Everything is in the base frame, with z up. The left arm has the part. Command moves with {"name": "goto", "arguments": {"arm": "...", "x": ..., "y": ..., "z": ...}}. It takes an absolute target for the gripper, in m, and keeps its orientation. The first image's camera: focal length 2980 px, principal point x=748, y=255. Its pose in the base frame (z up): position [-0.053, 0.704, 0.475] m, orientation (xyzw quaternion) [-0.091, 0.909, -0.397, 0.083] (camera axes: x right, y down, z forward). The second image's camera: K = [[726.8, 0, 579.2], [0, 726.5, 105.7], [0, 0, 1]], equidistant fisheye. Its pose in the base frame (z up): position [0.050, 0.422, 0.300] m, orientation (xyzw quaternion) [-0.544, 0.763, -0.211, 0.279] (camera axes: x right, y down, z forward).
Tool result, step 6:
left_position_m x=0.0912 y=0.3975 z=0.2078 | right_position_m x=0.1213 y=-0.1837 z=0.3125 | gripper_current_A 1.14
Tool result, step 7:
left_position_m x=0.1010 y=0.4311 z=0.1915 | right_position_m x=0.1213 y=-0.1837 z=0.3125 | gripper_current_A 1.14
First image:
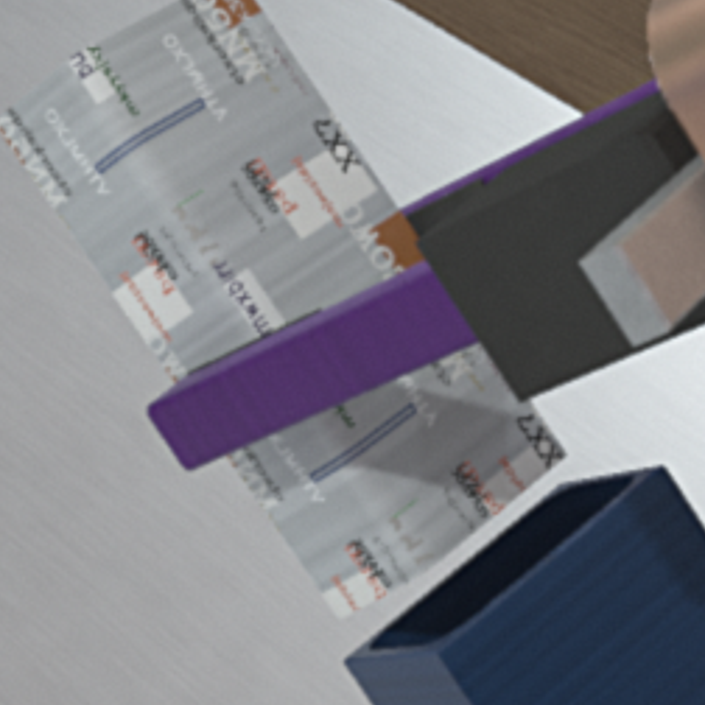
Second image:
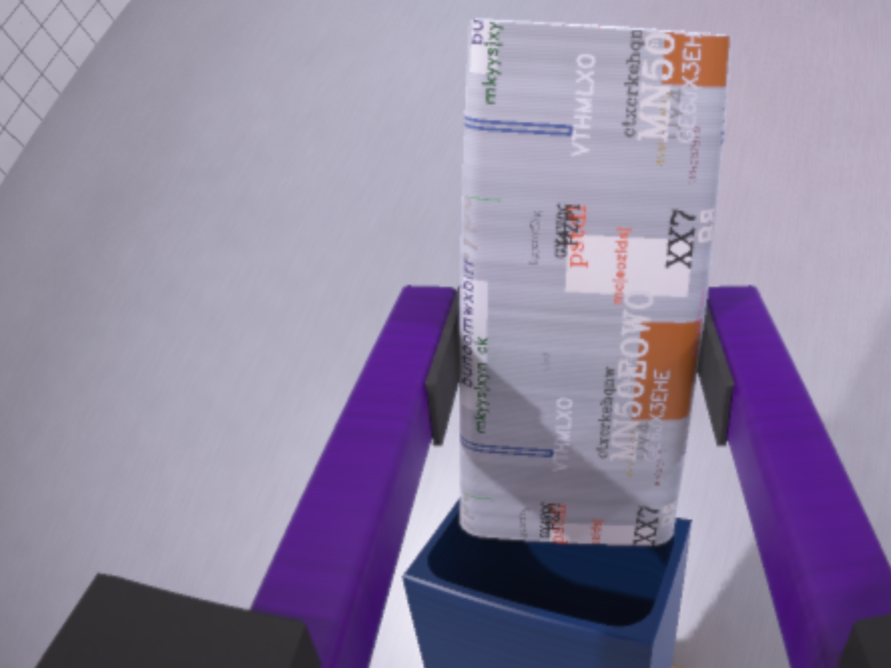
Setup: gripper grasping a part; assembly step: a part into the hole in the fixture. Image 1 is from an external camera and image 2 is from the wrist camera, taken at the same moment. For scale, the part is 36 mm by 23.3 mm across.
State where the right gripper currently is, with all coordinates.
x=0.1213 y=-0.1837 z=0.3125
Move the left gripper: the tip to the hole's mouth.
{"name": "goto", "arguments": {"arm": "left", "x": 0.0925, "y": 0.4358, "z": 0.1927}}
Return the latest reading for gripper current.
1.14 A
